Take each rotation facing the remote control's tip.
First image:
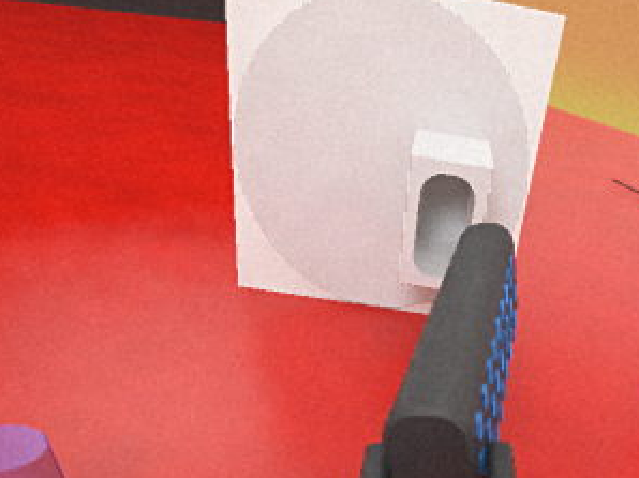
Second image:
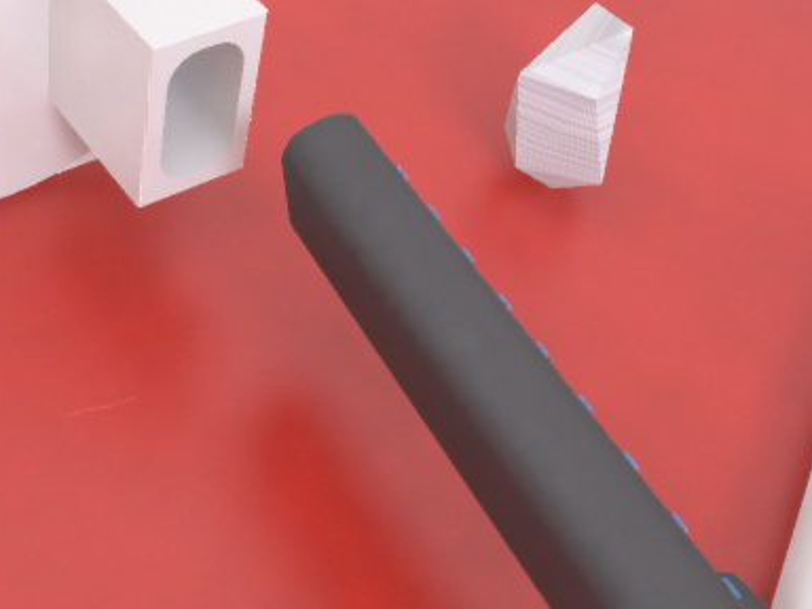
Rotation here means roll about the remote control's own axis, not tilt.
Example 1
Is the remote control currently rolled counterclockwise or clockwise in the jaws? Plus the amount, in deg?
Clockwise, 5.5°
